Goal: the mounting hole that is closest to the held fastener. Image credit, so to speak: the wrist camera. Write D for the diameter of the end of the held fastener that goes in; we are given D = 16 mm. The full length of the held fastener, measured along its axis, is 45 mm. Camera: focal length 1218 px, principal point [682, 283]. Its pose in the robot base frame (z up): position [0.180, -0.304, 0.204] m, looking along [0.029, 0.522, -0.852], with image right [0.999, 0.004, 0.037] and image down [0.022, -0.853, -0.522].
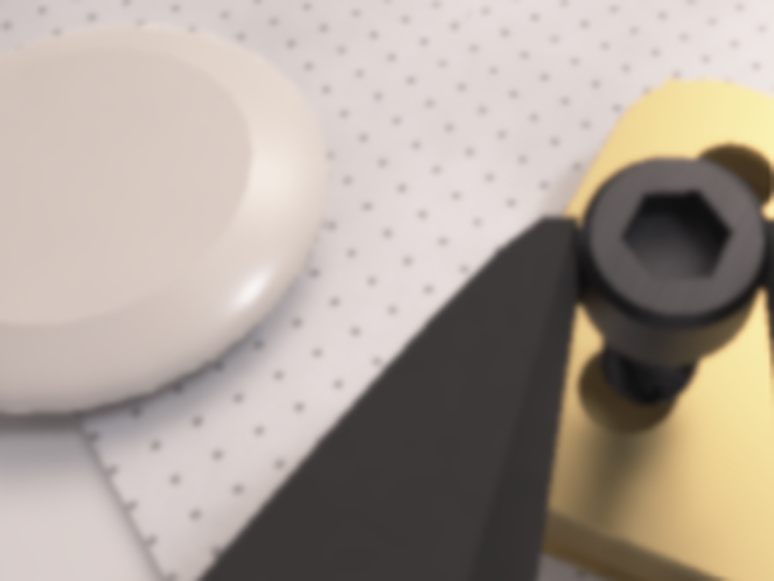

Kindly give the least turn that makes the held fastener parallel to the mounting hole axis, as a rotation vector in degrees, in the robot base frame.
[-7, -4, 0]

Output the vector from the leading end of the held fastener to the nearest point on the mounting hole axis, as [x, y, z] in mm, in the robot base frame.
[-3.2, -0.1, 0.0]

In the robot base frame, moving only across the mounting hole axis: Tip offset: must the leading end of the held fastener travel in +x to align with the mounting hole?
no

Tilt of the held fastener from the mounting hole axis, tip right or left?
left

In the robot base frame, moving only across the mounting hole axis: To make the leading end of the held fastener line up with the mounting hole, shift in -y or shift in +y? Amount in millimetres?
0 mm

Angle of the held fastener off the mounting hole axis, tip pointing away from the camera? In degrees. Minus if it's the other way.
7

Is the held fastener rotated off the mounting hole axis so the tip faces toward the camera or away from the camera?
away

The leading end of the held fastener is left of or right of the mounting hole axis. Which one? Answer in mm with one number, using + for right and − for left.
3

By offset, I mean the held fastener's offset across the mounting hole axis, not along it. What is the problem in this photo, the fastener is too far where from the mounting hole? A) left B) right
B
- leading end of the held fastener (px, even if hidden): [649, 361]
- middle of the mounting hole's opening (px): [628, 386]
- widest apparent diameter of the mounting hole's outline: 104 px
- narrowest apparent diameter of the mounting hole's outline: 93 px
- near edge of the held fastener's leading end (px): [648, 405]
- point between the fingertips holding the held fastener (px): [671, 256]
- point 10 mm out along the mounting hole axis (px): [628, 357]
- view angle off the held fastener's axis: 21°
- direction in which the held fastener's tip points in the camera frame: [-0.10, 0.41, 0.90]
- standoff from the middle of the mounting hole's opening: 9 mm
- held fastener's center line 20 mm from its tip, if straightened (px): [650, 296]
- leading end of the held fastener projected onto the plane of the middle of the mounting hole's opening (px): [648, 386]
